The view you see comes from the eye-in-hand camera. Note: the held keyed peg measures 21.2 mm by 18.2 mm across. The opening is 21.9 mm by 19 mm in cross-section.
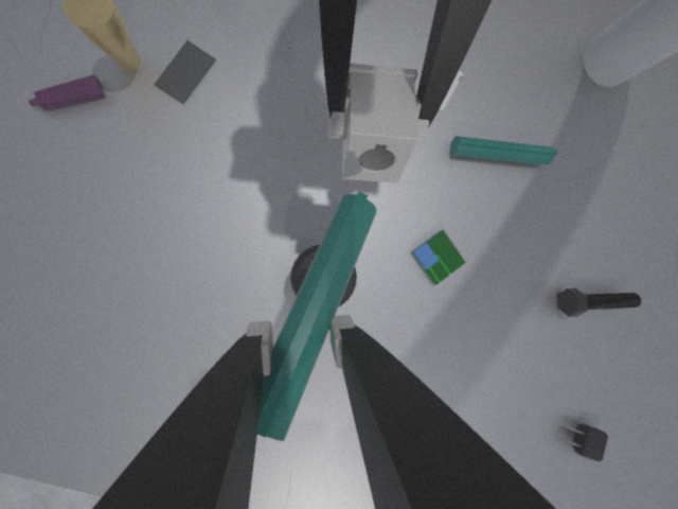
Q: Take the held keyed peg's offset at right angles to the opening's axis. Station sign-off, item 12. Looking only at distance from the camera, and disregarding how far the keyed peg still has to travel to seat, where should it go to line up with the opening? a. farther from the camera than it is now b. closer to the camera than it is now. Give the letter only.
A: a

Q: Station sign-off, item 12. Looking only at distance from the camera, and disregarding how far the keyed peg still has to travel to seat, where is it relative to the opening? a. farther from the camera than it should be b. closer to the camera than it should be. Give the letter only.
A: b

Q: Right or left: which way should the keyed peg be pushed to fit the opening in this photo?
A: It should be pushed to the right.

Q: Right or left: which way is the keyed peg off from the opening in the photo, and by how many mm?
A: Left, 9.1 mm

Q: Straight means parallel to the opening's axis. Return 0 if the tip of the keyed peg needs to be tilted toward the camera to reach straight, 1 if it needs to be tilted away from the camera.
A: 0

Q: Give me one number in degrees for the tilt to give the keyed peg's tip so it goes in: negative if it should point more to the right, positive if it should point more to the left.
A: +20.0°

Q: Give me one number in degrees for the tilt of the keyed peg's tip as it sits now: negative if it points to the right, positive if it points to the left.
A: -20.0°

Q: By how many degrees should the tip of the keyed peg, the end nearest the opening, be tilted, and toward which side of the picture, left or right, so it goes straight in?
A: 20.0° to the left
